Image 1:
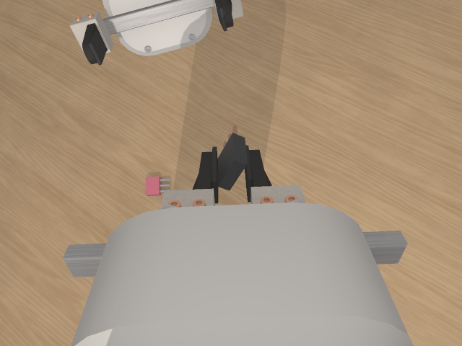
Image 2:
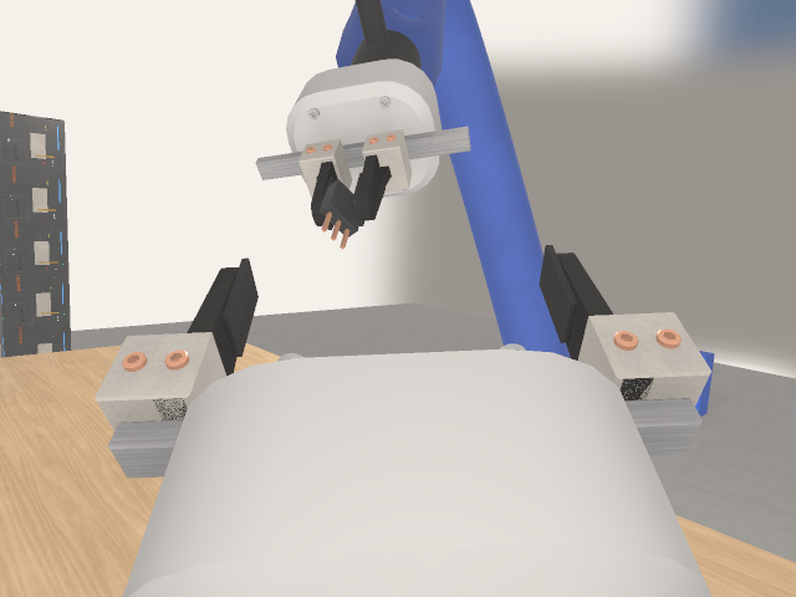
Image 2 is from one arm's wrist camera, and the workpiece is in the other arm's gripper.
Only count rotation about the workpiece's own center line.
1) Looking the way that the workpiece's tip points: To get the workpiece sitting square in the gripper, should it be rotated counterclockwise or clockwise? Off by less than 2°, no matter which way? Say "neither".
Counterclockwise
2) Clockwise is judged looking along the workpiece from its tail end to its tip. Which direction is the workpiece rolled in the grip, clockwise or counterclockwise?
Clockwise
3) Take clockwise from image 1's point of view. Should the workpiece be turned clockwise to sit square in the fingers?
No
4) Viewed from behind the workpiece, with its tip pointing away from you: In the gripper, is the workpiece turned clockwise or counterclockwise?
Clockwise
